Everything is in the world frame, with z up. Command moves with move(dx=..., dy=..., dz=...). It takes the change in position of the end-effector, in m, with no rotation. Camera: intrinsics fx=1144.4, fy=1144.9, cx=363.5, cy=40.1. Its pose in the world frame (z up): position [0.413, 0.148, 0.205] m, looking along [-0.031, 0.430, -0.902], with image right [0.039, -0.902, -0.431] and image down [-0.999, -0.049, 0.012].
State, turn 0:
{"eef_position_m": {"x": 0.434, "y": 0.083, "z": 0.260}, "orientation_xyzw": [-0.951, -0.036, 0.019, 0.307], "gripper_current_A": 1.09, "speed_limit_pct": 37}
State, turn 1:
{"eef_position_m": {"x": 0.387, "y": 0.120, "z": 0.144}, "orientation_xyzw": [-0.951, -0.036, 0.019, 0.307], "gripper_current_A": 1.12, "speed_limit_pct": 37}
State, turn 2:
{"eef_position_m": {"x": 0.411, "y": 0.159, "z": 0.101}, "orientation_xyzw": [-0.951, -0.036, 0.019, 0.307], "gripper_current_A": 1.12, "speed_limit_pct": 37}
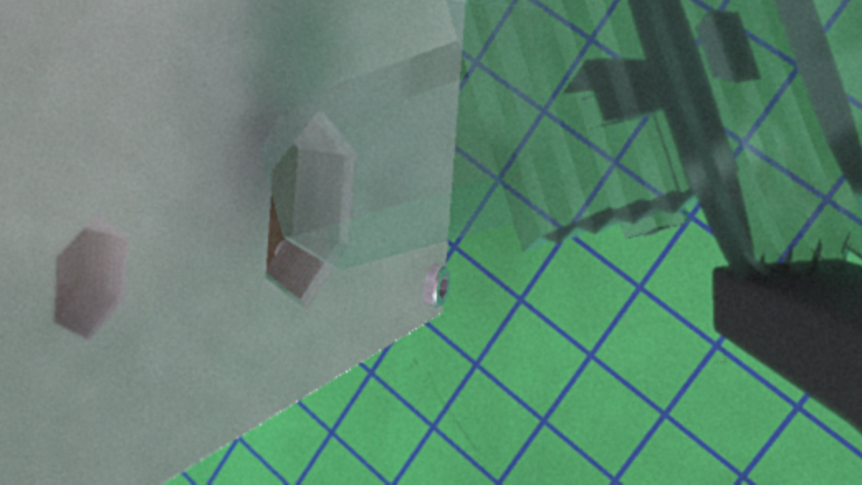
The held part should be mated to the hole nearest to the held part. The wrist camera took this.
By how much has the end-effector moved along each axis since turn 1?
{"x": 0.024, "y": 0.039, "z": -0.043}
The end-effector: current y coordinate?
0.159
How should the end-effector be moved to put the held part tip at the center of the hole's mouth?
move(dx=-0.004, dy=0.005, dz=-0.010)
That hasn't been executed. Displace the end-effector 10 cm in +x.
move(dx=0.100, dy=0.000, dz=0.000)
